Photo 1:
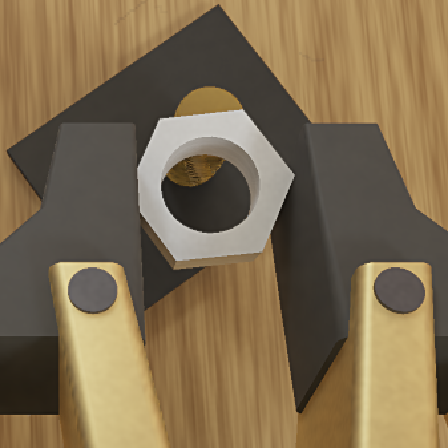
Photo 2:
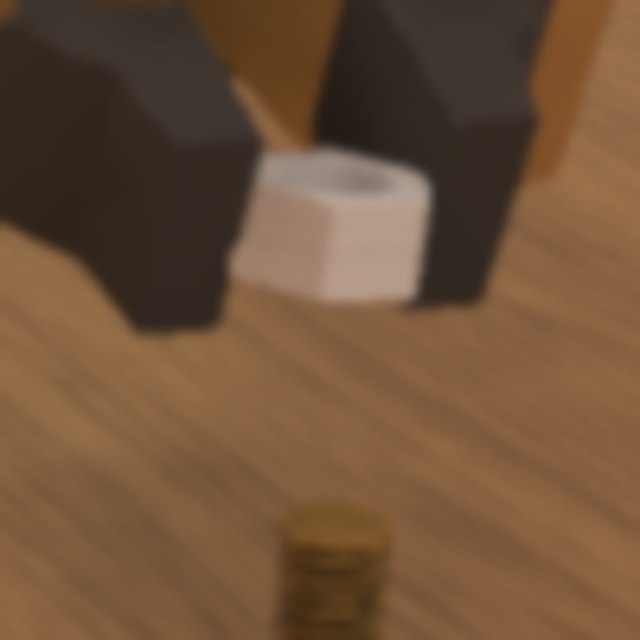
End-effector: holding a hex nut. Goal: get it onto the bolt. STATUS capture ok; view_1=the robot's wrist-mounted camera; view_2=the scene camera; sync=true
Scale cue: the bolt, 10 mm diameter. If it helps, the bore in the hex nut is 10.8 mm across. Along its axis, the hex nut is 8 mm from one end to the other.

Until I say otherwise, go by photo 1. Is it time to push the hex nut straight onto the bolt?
No. Swing the hex nut's top 4° right, pivoting on its bottom. Move the hex nut 3.8 mm right and 14.3 mm up in the image. Then guide it straight on.
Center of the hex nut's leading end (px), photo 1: (204, 198)
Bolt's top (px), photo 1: (211, 119)
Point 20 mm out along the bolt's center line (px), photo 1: (237, 74)
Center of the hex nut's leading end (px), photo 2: (321, 275)
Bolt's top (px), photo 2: (335, 521)
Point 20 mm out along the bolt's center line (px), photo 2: (352, 294)
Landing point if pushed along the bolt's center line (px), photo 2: (308, 460)
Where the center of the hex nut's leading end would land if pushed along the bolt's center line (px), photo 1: (185, 221)
